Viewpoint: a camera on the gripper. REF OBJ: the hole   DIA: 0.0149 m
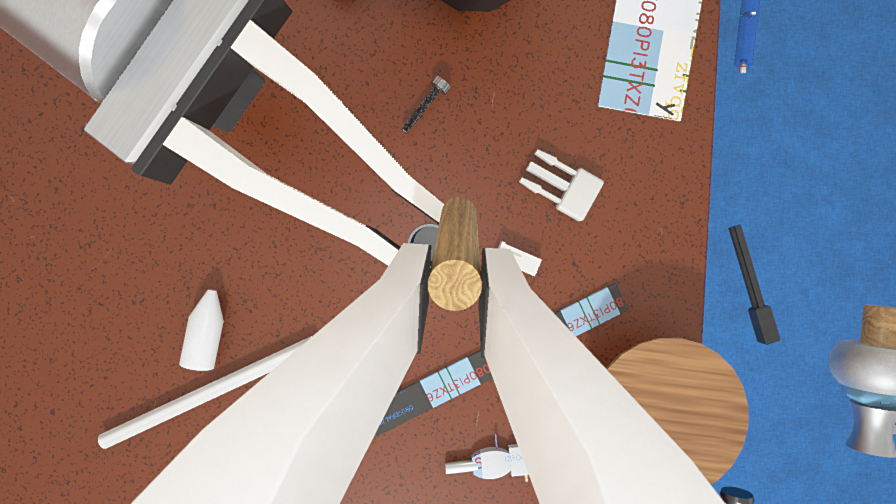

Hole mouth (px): (429, 246)
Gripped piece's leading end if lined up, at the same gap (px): (429, 246)
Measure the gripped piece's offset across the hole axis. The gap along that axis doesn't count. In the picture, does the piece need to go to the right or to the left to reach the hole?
It needs to go to the left.
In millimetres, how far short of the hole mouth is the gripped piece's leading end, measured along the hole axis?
Unclear from nearly end-on: probably 0 to 10 mm. A side view would settle it.
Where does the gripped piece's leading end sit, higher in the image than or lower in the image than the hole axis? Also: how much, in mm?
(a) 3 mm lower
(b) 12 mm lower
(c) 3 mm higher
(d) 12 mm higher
d
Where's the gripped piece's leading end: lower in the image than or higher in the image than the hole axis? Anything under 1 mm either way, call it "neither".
Higher
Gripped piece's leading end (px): (458, 214)
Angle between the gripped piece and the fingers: 0°
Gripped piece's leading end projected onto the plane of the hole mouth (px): (458, 214)
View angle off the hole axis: 2°
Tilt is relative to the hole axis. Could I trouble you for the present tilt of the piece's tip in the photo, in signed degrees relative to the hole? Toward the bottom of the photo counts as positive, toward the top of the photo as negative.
-14°
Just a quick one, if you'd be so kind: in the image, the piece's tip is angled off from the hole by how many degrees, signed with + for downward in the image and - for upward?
-14°
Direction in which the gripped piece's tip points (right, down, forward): [0.03, -0.28, 0.96]
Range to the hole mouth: 22.1 cm
